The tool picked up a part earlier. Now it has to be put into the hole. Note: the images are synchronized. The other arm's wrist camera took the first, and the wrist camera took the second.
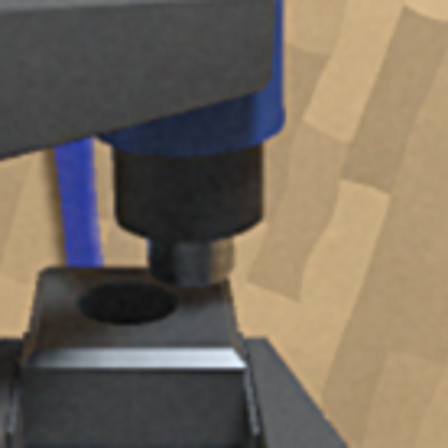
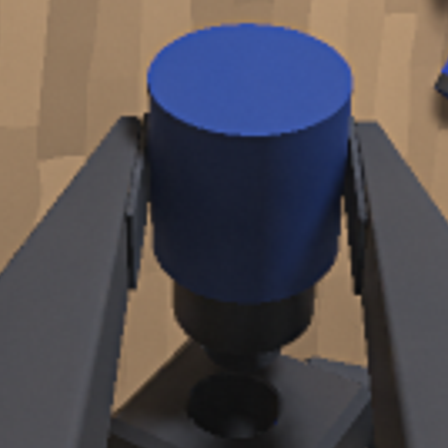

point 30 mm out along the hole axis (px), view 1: x=126, y=125
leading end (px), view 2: x=242, y=344
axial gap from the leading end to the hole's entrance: 4 mm
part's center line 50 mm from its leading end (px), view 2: x=249, y=119
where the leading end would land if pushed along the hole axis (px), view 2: x=242, y=360
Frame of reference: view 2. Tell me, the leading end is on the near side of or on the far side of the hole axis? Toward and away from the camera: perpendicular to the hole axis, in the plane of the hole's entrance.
far side
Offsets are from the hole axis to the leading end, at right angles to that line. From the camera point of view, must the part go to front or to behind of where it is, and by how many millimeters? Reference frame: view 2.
To front, 11 mm
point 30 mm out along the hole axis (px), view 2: x=236, y=274
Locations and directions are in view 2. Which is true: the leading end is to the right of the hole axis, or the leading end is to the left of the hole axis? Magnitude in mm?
right, 1 mm
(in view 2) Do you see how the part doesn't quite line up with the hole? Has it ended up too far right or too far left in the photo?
It's ended up too far right.
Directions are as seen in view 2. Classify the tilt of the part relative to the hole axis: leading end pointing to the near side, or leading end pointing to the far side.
far side
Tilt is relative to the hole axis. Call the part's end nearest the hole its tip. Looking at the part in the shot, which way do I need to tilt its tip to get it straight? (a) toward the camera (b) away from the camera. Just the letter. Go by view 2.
a
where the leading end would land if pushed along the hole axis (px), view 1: x=190, y=290
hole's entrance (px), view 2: x=234, y=404
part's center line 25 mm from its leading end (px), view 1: x=186, y=124
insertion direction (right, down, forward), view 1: [0.00, 0.98, 0.21]
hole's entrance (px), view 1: x=127, y=302
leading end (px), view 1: x=191, y=268
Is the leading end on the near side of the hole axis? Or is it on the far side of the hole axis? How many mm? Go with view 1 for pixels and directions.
far side, 5 mm
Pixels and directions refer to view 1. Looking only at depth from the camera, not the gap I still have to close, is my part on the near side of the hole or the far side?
It's on the far side.
